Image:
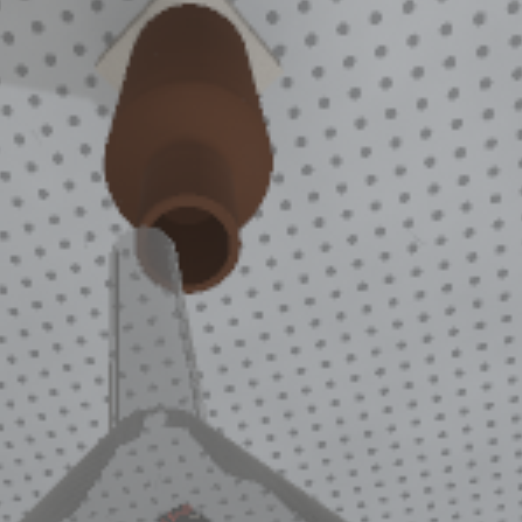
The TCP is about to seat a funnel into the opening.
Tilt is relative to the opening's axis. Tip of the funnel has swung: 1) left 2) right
1
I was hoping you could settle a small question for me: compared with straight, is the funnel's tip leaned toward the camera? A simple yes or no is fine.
Yes
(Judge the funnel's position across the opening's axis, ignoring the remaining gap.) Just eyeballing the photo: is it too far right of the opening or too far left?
It's too far left.
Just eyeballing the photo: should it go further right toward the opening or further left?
It should go further right.
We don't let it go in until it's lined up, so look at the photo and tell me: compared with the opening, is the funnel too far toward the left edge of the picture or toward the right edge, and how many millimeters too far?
Toward the left edge, 7.3 mm
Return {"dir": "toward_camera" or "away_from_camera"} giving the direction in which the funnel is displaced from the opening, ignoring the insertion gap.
{"dir": "toward_camera"}
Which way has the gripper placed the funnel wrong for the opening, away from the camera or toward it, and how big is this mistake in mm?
Toward the camera, 3.5 mm.
